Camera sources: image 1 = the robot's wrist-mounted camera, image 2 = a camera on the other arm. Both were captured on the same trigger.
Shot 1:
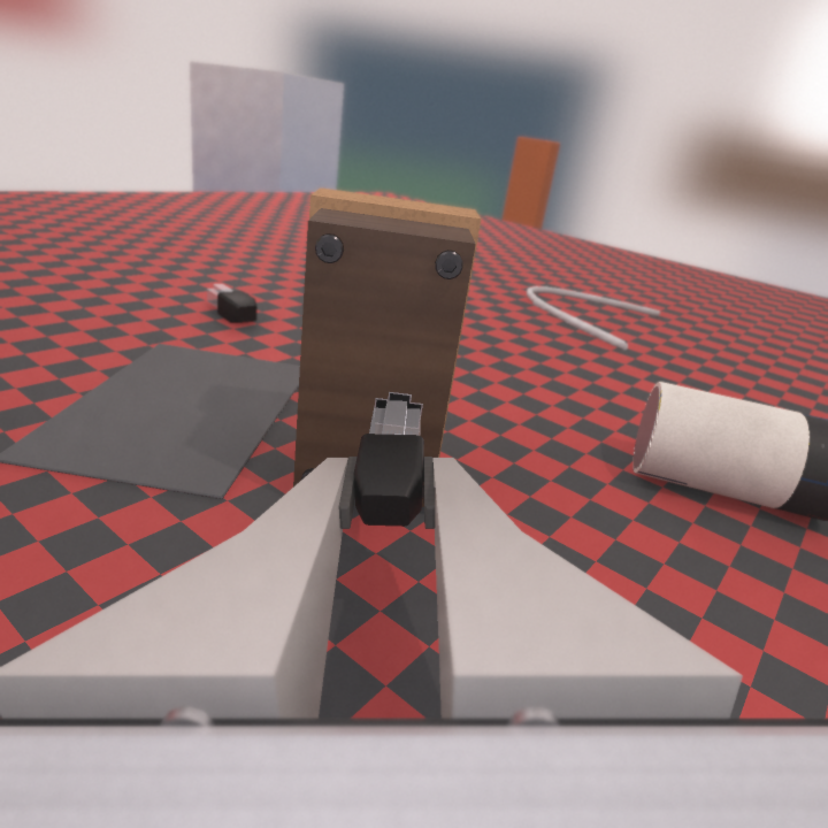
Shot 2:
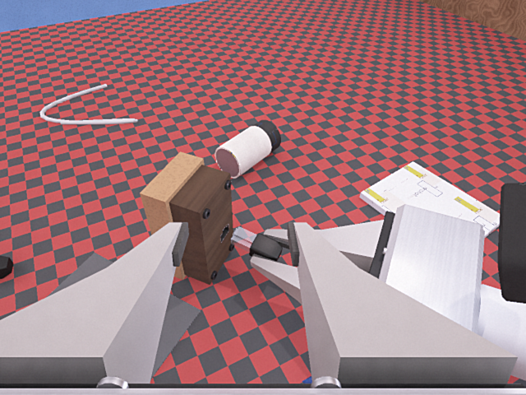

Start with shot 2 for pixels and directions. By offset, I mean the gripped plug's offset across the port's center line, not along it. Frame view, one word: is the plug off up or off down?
up

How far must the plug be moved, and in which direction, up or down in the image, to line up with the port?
1.3 mm down

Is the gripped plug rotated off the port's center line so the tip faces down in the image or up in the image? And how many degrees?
up, 5°

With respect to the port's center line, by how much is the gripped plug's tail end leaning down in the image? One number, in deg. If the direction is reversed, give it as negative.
+5

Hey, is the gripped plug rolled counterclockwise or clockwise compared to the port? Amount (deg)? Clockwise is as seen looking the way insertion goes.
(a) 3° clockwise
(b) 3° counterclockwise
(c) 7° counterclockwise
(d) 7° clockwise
c

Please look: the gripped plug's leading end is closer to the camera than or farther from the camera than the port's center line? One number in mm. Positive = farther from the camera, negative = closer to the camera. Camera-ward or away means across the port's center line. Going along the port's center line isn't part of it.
-2.0

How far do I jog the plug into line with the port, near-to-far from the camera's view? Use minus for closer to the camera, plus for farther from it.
+2.0 mm

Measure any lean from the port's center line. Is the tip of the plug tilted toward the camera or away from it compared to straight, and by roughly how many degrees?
Toward the camera, 5°

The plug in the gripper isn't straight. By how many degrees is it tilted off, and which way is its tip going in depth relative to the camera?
5°, tip toward the camera

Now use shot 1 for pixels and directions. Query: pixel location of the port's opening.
(397, 413)

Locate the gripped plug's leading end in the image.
(397, 419)

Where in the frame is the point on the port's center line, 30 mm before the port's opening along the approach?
(393, 473)

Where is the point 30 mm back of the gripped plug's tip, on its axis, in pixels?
(387, 496)

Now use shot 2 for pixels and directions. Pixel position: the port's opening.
(224, 233)

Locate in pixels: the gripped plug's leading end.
(234, 234)

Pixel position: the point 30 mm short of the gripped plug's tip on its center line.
(273, 253)

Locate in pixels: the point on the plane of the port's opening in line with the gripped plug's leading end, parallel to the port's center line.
(224, 231)

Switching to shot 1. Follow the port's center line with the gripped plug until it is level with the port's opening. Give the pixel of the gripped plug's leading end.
(398, 405)

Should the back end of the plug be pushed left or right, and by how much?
Right, 2°

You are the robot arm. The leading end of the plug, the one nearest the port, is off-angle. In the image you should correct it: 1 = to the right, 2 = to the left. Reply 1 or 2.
2

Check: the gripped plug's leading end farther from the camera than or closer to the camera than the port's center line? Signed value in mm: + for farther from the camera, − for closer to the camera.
-2.4

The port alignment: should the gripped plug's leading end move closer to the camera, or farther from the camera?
farther
